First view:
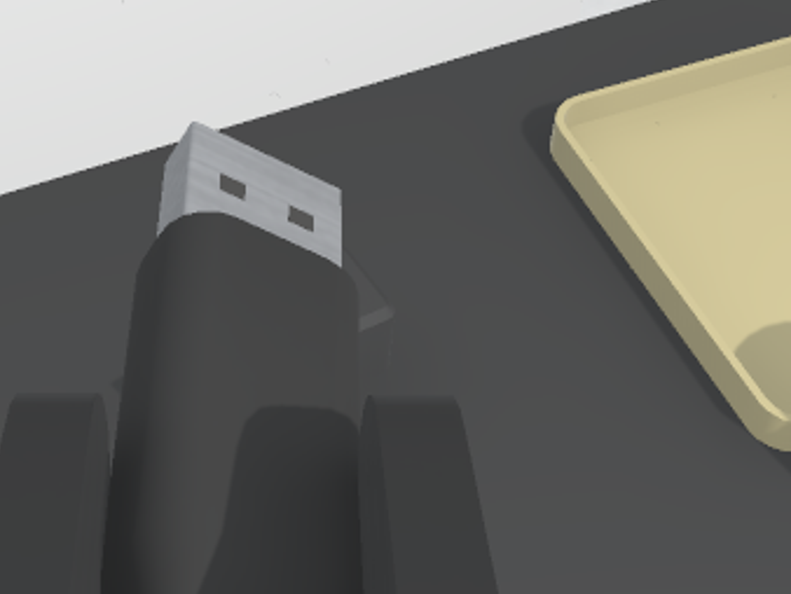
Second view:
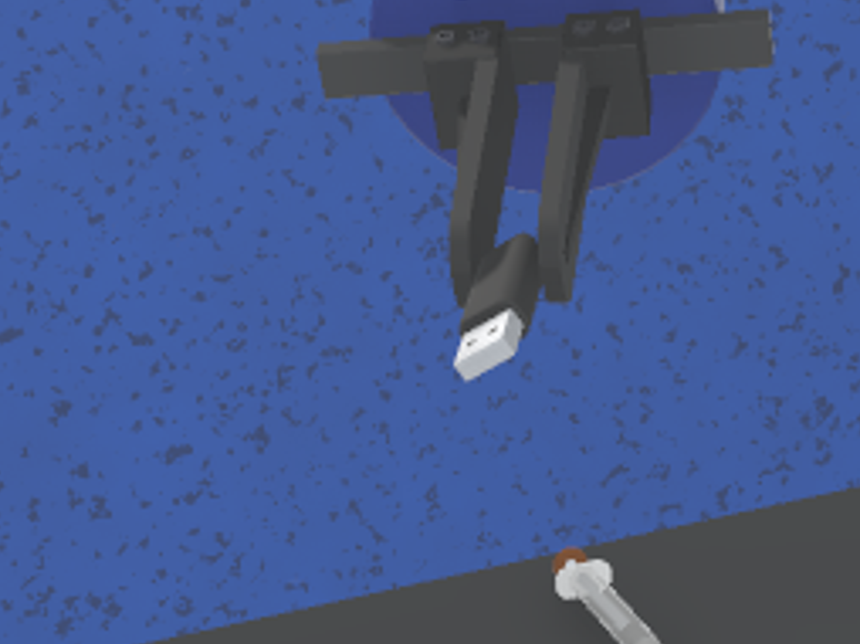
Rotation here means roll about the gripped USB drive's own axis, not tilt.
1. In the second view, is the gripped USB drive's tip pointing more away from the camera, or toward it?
Toward
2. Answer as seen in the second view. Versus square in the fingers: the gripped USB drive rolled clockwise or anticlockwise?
Anticlockwise
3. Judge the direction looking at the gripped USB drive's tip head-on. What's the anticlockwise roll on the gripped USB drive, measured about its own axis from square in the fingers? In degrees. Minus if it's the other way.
28
